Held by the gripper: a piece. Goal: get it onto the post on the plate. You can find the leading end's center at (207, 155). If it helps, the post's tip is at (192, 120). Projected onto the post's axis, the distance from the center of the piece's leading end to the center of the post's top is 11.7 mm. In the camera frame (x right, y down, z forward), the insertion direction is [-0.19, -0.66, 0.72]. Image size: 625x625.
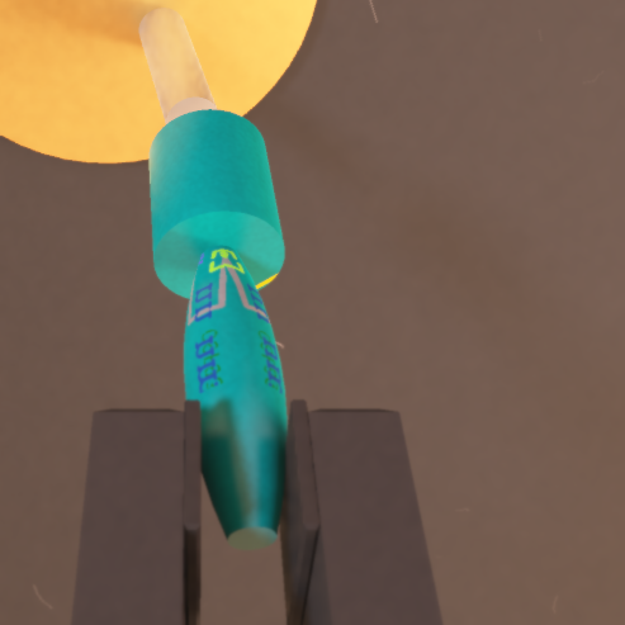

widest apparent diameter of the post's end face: 54 px
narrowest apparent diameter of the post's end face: 44 px
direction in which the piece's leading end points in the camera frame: [-0.07, -0.72, 0.69]
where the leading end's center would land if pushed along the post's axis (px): (192, 111)
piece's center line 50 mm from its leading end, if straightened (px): (300, 429)
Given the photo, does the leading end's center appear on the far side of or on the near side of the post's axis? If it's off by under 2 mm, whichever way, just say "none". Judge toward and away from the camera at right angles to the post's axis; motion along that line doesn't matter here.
none
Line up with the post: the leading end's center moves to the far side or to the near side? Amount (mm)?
far side, 1.5 mm
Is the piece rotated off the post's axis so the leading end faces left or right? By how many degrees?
right, 8 deg
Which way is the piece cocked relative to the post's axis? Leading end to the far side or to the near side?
near side
